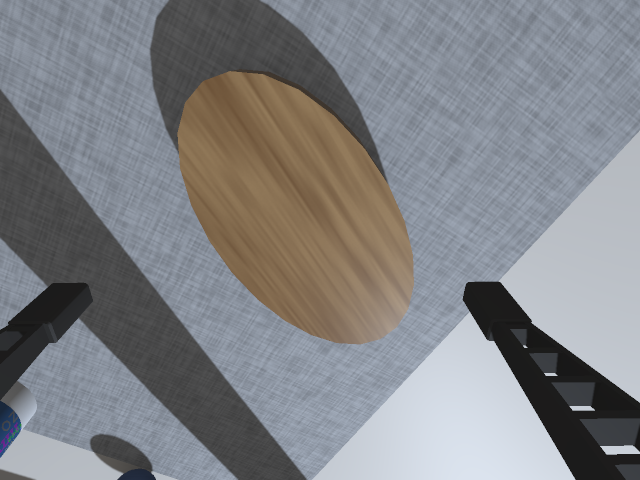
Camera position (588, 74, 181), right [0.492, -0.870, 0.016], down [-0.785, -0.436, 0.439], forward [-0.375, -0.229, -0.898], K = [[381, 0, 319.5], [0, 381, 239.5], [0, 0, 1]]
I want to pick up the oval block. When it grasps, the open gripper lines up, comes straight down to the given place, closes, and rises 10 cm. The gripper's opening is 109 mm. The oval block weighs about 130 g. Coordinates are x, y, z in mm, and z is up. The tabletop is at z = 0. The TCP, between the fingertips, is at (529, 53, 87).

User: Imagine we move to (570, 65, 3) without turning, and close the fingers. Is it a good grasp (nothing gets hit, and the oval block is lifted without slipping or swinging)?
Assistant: No.

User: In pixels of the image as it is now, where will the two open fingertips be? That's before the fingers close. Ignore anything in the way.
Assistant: (188, 104) and (435, 106)
